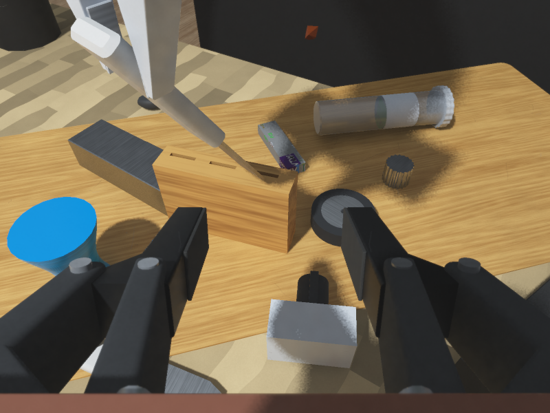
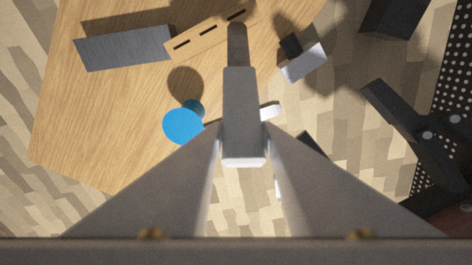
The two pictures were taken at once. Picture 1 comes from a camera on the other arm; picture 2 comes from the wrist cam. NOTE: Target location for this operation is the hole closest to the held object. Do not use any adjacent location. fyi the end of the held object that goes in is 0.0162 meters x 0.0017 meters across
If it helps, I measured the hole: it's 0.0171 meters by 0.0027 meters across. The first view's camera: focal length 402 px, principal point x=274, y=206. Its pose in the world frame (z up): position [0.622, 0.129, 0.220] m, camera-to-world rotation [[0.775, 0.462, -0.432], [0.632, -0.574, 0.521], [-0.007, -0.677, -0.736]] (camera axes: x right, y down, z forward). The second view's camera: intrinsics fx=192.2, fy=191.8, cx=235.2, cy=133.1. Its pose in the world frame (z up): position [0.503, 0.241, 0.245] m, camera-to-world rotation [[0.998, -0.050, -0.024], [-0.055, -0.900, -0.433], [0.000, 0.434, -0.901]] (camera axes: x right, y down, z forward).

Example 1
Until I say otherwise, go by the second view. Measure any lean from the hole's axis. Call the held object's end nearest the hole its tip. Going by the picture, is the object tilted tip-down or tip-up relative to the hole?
tip-up
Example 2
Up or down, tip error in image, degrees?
Up 33°
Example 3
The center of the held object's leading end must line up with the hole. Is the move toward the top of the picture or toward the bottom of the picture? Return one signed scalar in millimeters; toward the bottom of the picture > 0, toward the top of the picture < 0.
-5
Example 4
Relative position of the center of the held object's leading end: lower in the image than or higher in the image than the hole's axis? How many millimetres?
Lower, 5 mm
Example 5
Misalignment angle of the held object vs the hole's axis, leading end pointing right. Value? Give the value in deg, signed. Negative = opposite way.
-1
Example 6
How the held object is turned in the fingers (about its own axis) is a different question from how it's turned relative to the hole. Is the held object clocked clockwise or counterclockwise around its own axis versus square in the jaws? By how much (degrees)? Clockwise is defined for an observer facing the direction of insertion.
0°
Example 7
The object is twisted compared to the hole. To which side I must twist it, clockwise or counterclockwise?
Counterclockwise
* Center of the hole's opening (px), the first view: x=264, y=173
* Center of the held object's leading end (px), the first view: x=258, y=176
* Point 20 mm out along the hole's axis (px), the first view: x=263, y=147
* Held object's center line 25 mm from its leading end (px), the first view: x=240, y=161
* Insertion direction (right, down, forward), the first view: [0.01, 0.68, 0.74]
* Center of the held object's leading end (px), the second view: x=236, y=22
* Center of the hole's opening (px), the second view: x=236, y=14
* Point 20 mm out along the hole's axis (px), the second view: x=236, y=11
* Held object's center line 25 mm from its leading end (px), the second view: x=237, y=39
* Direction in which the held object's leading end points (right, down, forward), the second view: [-0.03, -0.85, 0.53]
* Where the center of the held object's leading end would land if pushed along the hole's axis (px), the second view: x=236, y=22
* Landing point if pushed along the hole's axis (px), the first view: x=258, y=178
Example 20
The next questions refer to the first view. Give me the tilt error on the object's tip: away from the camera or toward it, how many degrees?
Away from the camera, 25°
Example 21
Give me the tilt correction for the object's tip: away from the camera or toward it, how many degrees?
Toward the camera, 25°
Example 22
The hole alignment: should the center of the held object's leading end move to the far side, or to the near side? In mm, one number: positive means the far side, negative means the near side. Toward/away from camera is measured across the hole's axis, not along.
4
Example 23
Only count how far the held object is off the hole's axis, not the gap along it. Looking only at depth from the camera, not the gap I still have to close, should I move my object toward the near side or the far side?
Toward the far side.
